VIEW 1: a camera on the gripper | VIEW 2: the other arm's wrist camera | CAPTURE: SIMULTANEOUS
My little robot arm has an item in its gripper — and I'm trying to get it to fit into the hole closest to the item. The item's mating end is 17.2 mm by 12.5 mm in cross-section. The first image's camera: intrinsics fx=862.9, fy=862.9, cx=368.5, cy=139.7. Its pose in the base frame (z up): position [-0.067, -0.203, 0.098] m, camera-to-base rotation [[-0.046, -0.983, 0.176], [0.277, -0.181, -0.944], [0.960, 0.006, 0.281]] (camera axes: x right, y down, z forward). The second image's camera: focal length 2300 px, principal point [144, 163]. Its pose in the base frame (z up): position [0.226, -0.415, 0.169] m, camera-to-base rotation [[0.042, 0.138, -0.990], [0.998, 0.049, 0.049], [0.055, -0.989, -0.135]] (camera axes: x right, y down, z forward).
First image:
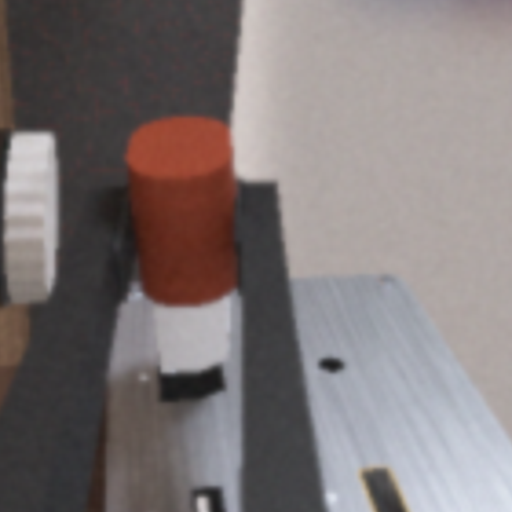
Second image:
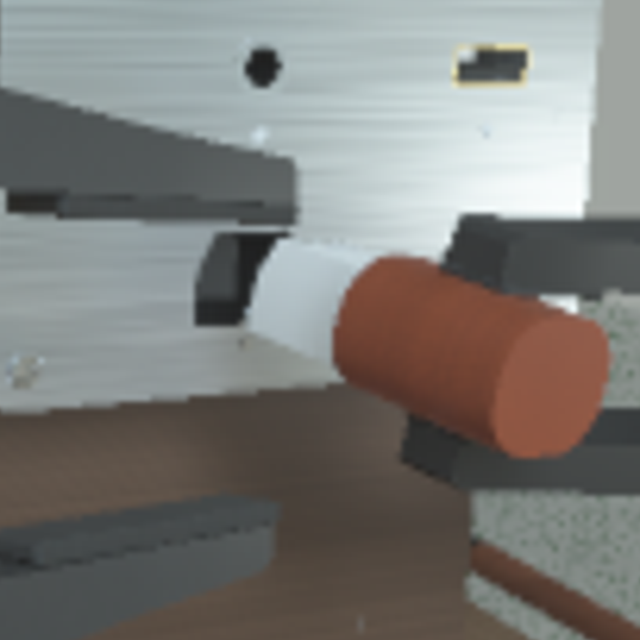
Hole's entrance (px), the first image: [190, 374]
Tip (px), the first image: [197, 340]
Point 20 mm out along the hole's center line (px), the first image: [194, 284]
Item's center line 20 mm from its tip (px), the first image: [190, 257]
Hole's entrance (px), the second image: [250, 278]
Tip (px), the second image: [300, 284]
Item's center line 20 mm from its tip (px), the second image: [409, 328]
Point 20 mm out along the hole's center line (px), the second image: [335, 307]
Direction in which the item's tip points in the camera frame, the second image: [-0.65, -0.25, 0.72]
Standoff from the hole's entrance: 9.0 mm
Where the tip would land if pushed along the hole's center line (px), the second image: [262, 271]
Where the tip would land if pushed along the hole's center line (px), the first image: [195, 380]

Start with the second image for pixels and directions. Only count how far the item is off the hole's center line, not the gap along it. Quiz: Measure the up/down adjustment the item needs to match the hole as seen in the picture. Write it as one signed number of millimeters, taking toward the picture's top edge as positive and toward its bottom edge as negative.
-1.4 mm

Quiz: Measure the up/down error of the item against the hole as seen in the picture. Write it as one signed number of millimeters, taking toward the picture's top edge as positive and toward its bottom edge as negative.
+1.4 mm

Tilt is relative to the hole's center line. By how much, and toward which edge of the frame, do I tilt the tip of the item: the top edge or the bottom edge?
3° toward the bottom edge

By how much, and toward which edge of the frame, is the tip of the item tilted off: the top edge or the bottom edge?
3° toward the top edge

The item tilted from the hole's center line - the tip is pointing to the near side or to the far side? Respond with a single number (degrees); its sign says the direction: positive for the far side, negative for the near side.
-12

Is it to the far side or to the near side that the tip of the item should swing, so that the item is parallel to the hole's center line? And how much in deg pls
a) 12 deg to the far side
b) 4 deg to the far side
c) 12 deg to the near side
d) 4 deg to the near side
a

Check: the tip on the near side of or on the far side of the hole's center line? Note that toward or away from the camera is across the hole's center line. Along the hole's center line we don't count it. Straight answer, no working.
Far side

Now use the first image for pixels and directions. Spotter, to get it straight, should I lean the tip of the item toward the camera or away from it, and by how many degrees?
Toward the camera, 11°

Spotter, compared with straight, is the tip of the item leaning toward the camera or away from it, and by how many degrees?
Away from the camera, 11°
